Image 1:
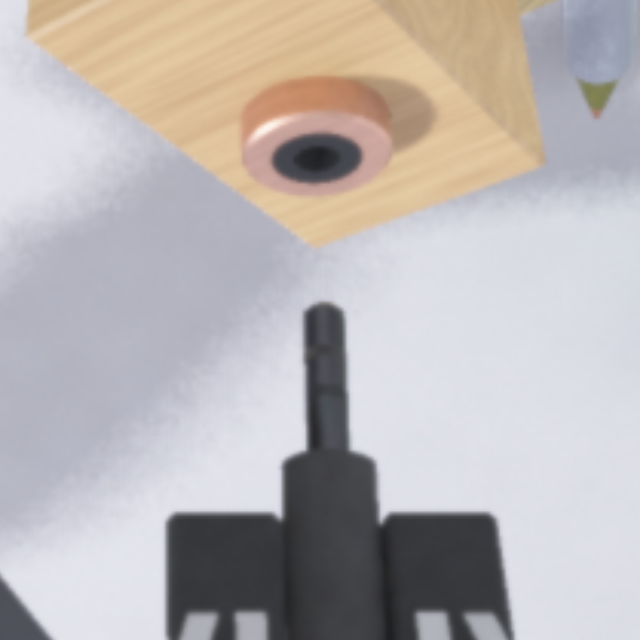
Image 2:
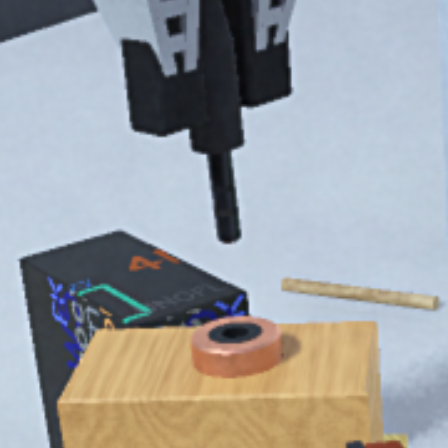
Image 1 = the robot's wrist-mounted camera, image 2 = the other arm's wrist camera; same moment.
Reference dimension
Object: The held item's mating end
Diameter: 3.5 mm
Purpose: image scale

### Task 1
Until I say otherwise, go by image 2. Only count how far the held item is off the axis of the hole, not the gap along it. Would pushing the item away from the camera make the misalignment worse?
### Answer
No
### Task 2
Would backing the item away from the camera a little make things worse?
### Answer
No
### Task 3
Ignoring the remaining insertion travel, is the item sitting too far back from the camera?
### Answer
No.
